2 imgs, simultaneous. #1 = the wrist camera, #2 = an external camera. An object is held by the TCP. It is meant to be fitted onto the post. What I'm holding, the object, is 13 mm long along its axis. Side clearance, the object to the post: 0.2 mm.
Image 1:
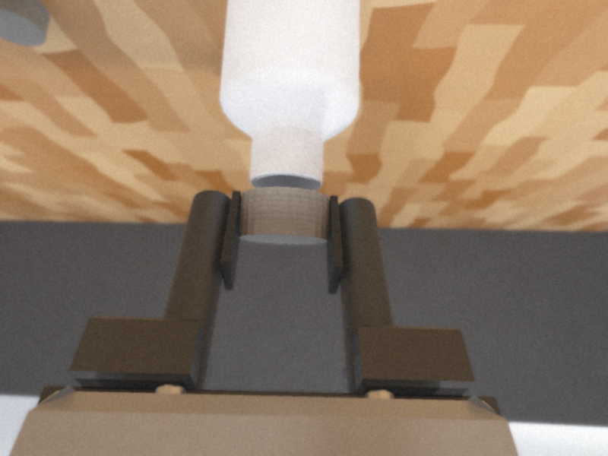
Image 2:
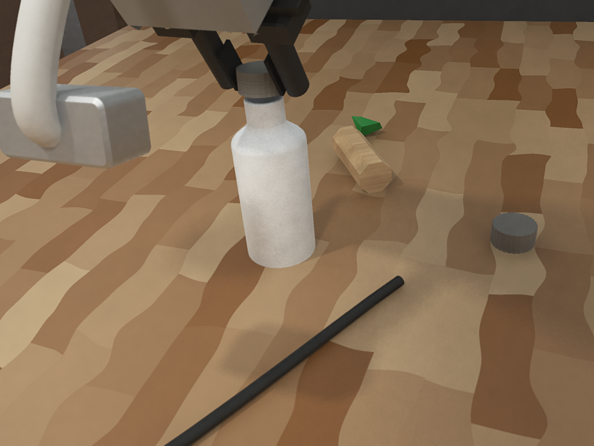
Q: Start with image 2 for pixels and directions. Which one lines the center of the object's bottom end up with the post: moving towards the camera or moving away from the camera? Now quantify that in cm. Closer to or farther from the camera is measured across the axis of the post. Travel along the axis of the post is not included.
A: 0.02 cm away
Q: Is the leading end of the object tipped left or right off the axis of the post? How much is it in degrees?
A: 2° left
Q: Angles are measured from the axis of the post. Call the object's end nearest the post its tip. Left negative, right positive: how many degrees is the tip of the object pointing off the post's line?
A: -2°
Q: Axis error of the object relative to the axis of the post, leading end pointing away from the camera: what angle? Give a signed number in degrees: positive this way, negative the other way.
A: -3
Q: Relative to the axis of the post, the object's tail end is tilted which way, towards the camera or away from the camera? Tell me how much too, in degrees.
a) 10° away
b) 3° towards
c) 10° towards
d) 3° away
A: d
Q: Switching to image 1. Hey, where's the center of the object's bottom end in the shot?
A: [285, 197]
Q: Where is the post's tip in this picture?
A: [286, 184]
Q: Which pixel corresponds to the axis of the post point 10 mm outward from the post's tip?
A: [284, 216]
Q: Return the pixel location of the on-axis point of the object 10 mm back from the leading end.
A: [283, 230]
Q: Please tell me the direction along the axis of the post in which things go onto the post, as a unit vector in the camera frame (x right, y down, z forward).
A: [0.03, -0.98, 0.20]
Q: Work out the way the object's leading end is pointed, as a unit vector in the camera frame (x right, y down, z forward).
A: [0.04, -0.99, 0.14]
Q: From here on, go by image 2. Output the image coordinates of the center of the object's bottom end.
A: [262, 90]
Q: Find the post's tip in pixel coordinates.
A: [263, 97]
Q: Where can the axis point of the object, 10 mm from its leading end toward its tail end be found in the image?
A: [260, 72]
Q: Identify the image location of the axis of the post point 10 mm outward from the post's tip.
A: [261, 79]
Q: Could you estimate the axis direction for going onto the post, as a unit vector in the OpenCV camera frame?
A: [0.08, 0.83, 0.55]
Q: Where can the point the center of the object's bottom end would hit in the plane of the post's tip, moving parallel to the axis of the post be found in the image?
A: [263, 97]
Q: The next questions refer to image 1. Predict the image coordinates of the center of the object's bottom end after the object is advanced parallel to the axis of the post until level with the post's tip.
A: [285, 184]
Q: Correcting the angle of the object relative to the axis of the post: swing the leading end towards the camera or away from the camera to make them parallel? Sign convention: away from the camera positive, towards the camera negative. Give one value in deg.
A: +4
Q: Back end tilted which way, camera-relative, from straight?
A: Away from the camera.
